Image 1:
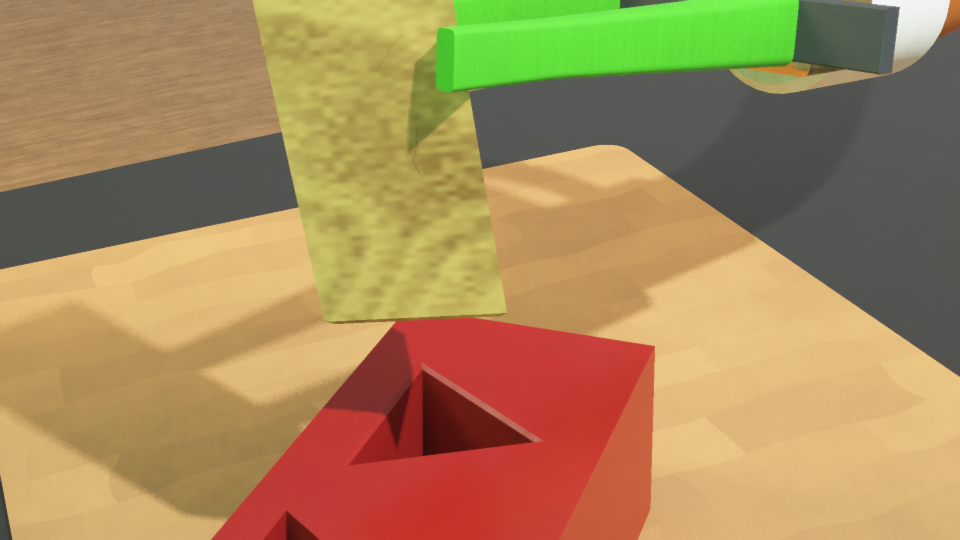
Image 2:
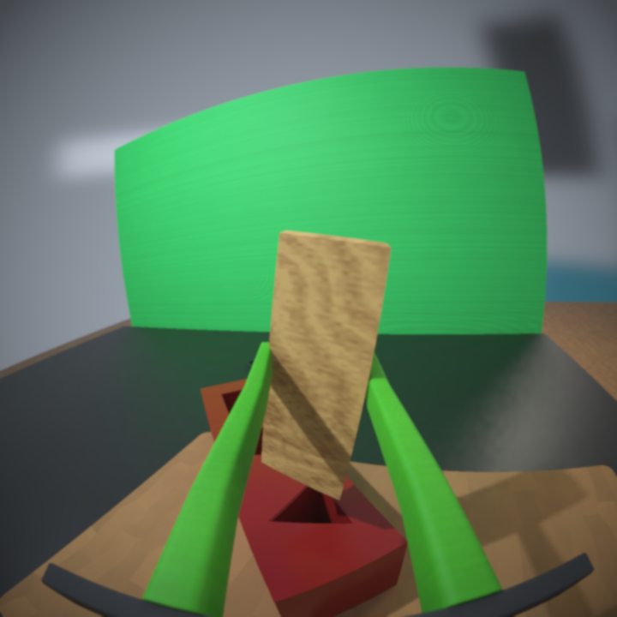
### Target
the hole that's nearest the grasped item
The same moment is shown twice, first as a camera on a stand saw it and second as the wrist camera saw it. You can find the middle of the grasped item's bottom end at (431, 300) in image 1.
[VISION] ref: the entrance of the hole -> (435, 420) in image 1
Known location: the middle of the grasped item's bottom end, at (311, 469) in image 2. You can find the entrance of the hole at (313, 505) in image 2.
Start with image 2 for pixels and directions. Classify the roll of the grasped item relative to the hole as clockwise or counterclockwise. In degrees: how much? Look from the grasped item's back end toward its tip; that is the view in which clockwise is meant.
clockwise, 24.7°
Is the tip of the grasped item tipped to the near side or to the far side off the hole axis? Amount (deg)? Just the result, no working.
far side, 1.2°
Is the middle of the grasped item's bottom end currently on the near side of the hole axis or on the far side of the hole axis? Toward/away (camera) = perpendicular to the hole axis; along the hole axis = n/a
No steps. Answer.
near side
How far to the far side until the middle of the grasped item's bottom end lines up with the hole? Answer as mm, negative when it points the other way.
2.2
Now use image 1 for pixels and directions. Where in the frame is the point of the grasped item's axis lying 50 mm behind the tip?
(390, 87)
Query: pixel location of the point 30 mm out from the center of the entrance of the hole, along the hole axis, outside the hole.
(428, 311)
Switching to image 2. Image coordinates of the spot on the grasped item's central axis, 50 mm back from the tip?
(325, 383)
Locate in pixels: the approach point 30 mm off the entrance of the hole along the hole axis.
(309, 468)
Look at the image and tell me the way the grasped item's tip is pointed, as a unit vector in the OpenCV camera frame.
[-0.11, 0.97, 0.23]
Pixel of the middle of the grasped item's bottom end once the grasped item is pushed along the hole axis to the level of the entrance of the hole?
(315, 508)
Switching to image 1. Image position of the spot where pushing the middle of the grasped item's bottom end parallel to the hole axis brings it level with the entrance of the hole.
(438, 415)
